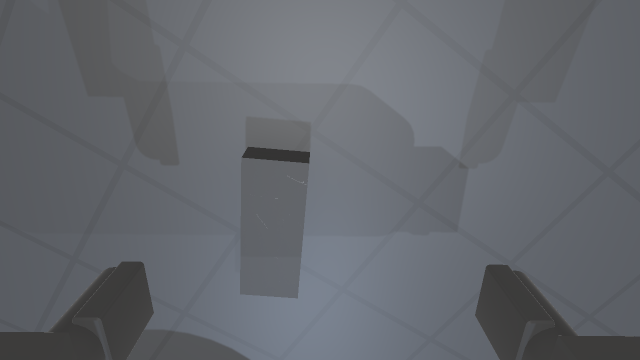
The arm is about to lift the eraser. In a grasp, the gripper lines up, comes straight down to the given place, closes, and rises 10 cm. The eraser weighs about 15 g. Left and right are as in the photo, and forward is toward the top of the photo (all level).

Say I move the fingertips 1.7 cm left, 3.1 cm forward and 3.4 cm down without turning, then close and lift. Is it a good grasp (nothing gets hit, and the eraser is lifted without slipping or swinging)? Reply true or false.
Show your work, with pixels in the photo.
Open fingertips: (128, 159) and (410, 162)
Their height above the table: 0.7 cm
Way in: clear.
The fingers overlap it by 0.6 cm from their tips.
Width at the pads: 2.3 cm
Once gripped, the pads press on it head-on.
Weight: about 15 g
Center of mass: (273, 225), 2.6 cm horizontally from the middle of where it's gripped
The pads can hold that.
Answer: true

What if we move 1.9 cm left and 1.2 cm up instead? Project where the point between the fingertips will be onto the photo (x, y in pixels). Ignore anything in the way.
(250, 316)

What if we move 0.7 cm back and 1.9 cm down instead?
(315, 271)

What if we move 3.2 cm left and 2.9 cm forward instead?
(203, 207)

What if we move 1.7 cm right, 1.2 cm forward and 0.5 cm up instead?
(373, 267)

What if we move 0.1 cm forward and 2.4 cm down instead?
(315, 245)

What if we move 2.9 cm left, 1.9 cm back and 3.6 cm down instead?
(249, 269)
